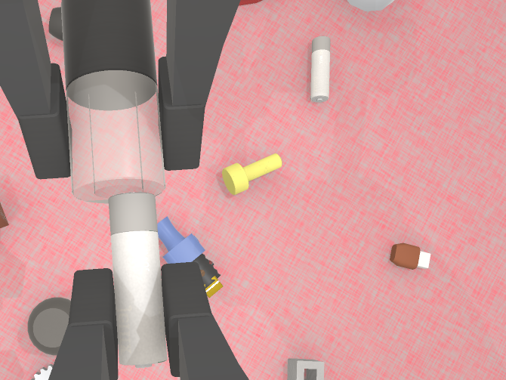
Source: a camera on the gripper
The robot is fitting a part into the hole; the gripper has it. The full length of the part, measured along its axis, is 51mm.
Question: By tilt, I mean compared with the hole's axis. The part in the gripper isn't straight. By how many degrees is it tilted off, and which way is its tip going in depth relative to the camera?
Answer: 3°, tip toward the camera
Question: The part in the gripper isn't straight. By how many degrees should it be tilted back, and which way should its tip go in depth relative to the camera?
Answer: 3°, tip away from the camera
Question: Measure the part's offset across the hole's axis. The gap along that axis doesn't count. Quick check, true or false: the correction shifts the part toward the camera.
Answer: True
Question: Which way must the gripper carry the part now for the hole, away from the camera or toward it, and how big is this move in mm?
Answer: Toward the camera, 2.7 mm.
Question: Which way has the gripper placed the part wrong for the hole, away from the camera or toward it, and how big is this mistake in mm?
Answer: Away from the camera, 2.7 mm.
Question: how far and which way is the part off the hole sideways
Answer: 3.7 mm right
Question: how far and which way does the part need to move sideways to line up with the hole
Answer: 3.7 mm left
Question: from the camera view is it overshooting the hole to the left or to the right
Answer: to the right
